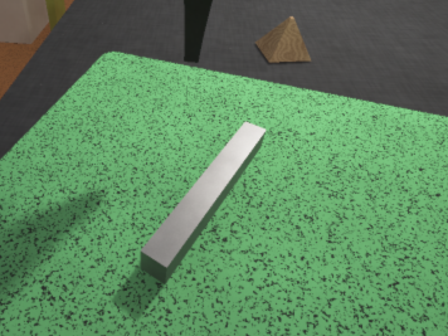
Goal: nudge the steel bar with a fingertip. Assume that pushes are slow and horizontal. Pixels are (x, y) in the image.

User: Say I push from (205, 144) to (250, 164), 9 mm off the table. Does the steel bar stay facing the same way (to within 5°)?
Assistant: No.
